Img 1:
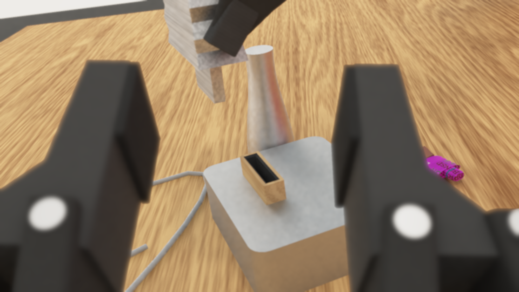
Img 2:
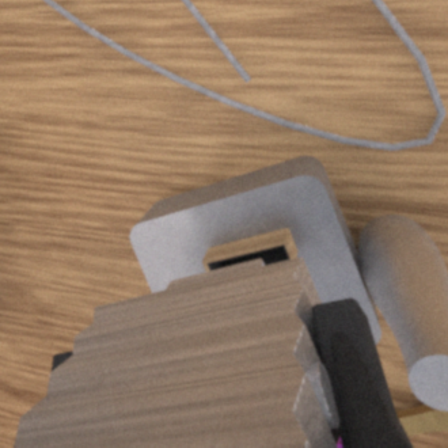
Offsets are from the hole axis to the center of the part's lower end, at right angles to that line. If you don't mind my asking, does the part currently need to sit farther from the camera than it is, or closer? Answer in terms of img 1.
farther
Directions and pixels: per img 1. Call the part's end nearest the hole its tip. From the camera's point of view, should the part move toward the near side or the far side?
Toward the far side.
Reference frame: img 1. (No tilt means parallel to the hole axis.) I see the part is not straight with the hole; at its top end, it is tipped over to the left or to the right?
It is tipped to the right.
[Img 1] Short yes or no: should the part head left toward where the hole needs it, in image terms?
No
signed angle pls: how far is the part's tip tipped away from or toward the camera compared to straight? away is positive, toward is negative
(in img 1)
-2°
